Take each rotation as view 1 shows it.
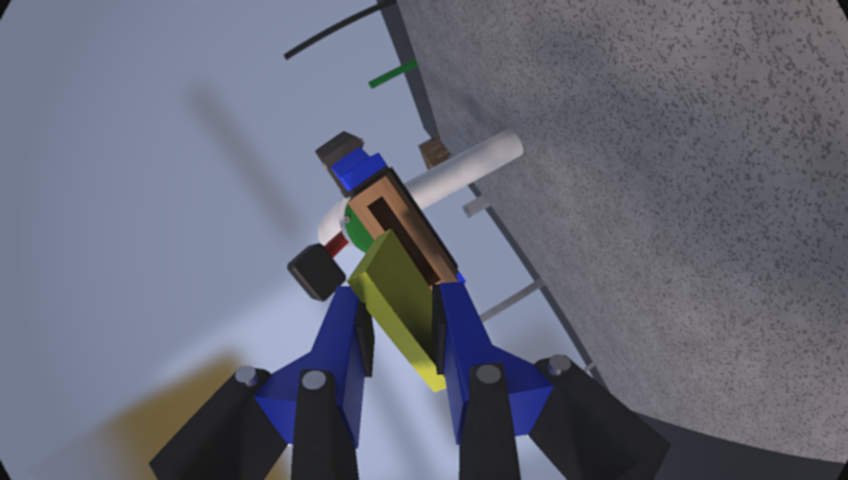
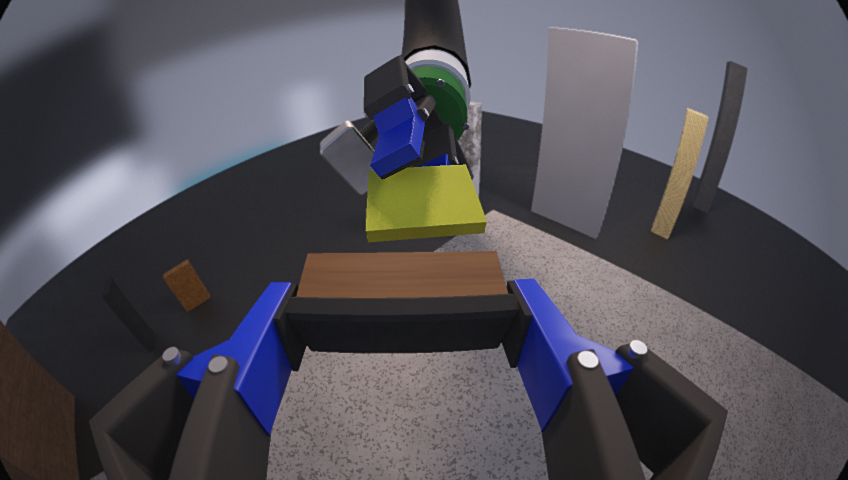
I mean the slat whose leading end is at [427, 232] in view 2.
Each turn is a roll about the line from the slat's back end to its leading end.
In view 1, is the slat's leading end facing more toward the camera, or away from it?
away
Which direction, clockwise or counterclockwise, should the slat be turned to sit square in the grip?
clockwise
